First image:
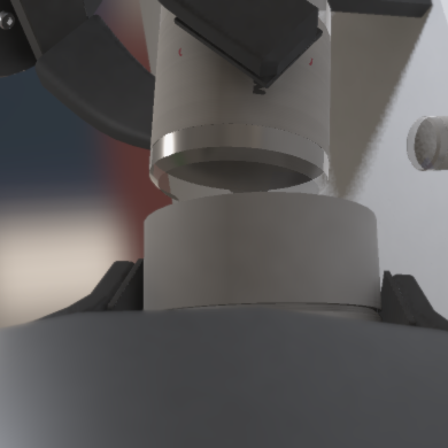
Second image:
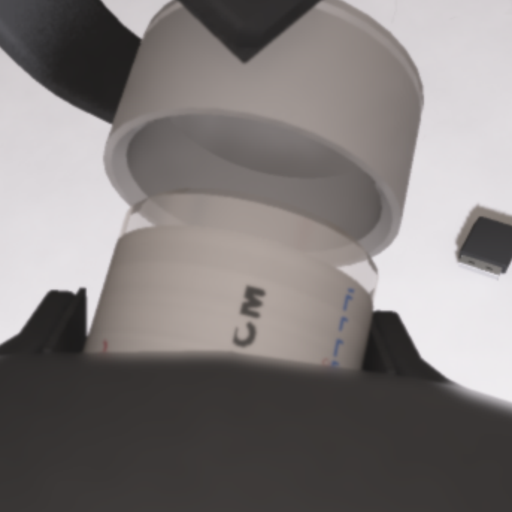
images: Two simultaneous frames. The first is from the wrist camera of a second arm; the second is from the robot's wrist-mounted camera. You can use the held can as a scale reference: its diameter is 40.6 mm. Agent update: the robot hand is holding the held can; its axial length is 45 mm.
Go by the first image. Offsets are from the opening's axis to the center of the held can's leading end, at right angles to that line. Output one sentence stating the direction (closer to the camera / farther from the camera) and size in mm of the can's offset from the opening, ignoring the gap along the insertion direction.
The can is 2 mm farther from the camera.
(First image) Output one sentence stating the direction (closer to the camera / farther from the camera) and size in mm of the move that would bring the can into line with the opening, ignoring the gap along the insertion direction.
Move it 2 mm closer to the camera.
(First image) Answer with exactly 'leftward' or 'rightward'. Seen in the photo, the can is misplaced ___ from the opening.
leftward
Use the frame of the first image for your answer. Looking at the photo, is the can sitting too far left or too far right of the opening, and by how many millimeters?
Too far left, 5 mm
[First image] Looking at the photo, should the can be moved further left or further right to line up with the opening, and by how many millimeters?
Further right, 5 mm
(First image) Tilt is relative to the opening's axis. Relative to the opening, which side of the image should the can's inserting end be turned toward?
Right
